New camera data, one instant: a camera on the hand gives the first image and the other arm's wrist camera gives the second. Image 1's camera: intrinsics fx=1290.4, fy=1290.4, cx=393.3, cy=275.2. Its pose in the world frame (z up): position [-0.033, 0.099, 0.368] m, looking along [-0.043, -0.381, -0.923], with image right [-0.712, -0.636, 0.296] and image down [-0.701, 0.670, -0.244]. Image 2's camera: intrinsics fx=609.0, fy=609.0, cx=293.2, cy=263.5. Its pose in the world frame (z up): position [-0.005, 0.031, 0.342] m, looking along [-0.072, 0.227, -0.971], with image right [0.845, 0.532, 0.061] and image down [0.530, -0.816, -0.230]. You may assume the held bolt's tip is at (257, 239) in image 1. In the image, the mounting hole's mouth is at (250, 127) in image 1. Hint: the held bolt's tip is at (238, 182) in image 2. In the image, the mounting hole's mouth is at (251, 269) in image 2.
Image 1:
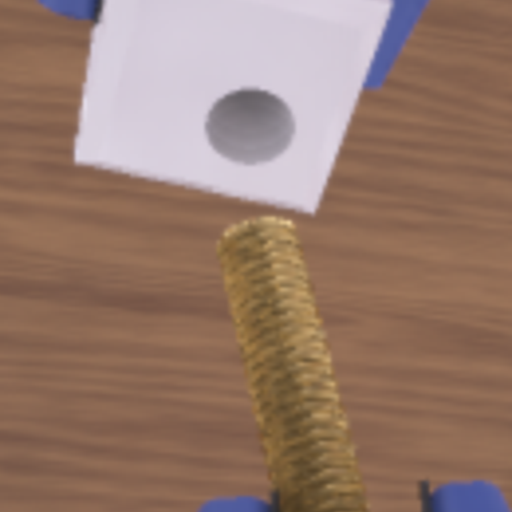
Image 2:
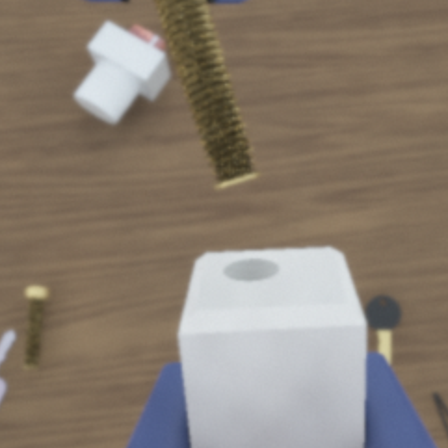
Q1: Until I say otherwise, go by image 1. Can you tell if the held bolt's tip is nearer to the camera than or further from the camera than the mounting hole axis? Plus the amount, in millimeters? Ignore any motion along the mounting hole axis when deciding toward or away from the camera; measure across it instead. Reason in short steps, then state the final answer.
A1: Image 1: tip at (257, 239), mounting hole at (250, 127)
Image 2: tip at (238, 182), mounting hole at (251, 269)
Let g be the gap along the axis, d the offset away from image 1's camera, and s the offset to the right in image 1
s ≈ 0.2 mm
In image 1 it looks 10.5 mm out along the axis: 0.54 g + 0.84 d = 10.5
In image 2 it looks 13.7 mm out along the axis: 0.92 g + 0.38 d - 0.11 s = 13.7
Solving: g = 13.3 mm, d = 4.0 mm
=> Further, 4.0 mm

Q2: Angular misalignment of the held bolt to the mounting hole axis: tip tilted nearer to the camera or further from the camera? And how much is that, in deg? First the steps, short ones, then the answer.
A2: If it were straight, the held bolt would be seen about 37° from end-on
It's seen about 57° from end-on
Its rear end leans 57 - 37 = 20° further from the camera, so its tip points nearer to the camera
=> Nearer, 20 deg

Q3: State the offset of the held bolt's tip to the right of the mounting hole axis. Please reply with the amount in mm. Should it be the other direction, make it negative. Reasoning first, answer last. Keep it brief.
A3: Tip at (257, 239), mounting hole at (250, 127)
Gap along the axis ≈ 13.3 mm
Pushed straight in, it lands at (253, 160)
Its miss has a component of 1.8 px to the right
Scale that way ≈ 9.87 px/mm
Offset = 1.8 / 9.87 = 0.2 mm
=> 0.2

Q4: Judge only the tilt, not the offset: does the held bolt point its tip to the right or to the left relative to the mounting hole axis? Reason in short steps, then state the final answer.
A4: Tip at (257, 239)
20 mm back along its center line: (302, 426)
If it were straight, that would be at (263, 385)
The difference has a component of 38.8 px to the right
At about 11.8 px/mm, that's 38.8 / 11.8 = 3.3 mm
Its rear end leans asin(3.3 / 20) = 9° that way, so its tip points to the left
=> Left
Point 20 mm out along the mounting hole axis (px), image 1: (255, 248)
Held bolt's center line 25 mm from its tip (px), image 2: (187, 23)
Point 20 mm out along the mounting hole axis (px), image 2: (244, 145)
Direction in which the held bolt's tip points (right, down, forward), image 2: [0.29, 0.95, 0.13]
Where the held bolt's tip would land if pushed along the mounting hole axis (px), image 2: (243, 260)
